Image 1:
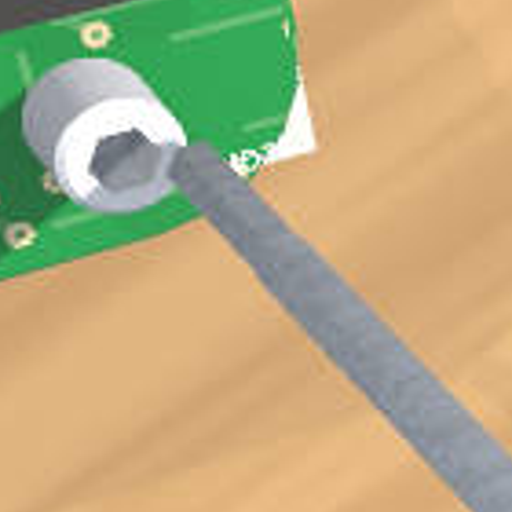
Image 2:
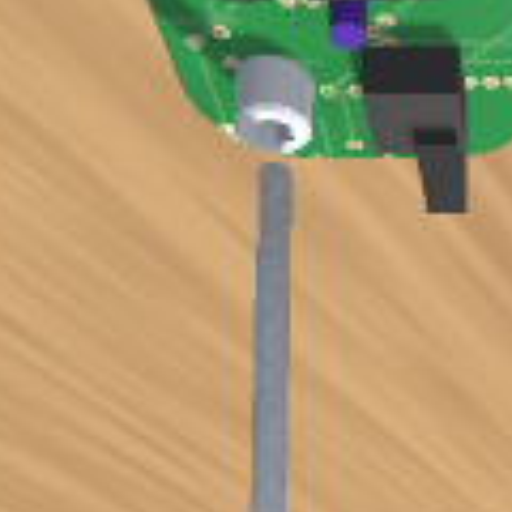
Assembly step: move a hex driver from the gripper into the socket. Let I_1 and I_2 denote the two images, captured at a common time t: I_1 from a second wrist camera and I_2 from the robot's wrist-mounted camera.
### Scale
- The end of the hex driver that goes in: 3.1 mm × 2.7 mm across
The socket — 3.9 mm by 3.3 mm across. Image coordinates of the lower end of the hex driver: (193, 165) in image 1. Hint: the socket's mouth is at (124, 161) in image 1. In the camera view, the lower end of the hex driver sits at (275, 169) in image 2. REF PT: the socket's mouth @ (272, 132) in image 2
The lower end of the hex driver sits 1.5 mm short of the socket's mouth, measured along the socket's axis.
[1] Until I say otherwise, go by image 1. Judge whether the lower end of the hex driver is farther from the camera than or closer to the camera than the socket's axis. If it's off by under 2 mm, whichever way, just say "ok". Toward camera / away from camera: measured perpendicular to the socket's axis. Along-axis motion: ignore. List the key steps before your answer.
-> Image 1: tip at (193, 165), socket at (124, 161)
Image 2: tip at (275, 169), socket at (272, 132)
Let g be the gap along the axis, d the offset away from image 1's camera, and s the offset to the right in image 1
s ≈ 2.5 mm
In image 1 it looks 1.9 mm out along the axis: 0.58 g + 0.81 d - 0.01 s = 1.9
In image 2 it looks 2.8 mm out along the axis: 0.84 g + 0.31 d + 0.44 s = 2.8
Solving: g = 1.6 mm, d = 1.3 mm
So: ok

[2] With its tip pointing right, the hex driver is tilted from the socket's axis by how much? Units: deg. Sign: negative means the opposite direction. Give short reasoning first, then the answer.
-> Tip at (193, 165)
30 mm back along its center line: (482, 474)
If it were straight, that would be at (460, 484)
The difference has a component of 23.7 px right
At about 21.69 px/mm, that's 23.7 / 21.69 = 1.1 mm
Its rear end leans asin(1.1 / 30) = 2° that way, so its tip points left
So: -2

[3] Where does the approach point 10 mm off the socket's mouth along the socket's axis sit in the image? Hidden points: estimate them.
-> (206, 261)

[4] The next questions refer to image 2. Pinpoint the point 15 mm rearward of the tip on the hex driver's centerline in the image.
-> (272, 337)

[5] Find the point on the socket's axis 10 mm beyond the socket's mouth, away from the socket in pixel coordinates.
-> (268, 244)

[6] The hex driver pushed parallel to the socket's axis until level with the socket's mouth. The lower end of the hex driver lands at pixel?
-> (276, 152)

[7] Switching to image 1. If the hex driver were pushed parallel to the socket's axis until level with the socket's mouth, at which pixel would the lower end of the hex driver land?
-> (181, 150)

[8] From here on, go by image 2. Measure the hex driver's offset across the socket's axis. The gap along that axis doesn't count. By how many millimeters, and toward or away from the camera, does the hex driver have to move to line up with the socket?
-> 2.8 mm toward the camera.

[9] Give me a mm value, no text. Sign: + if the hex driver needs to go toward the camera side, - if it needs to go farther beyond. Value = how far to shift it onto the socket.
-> 2.8
